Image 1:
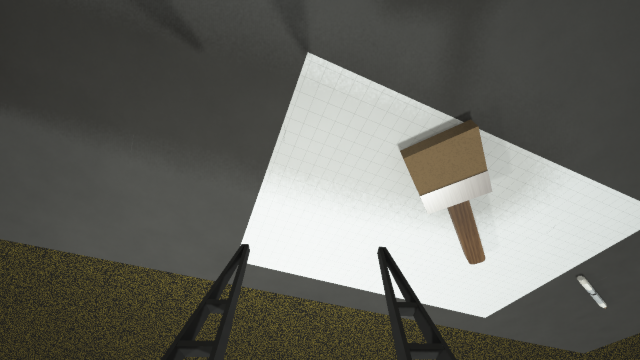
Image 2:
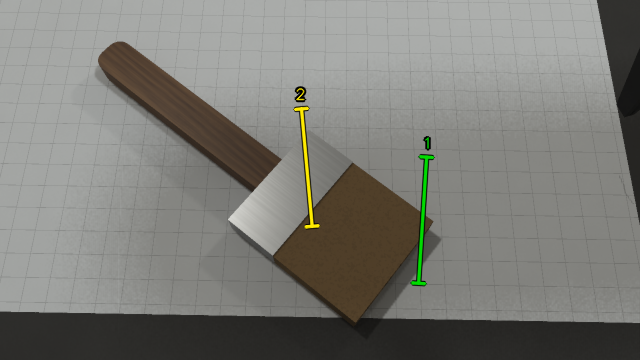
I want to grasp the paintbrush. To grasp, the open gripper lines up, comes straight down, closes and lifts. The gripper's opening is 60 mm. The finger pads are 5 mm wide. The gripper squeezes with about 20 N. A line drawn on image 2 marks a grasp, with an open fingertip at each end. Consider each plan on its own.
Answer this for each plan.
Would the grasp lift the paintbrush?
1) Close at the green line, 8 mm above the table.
No
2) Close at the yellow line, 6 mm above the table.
No
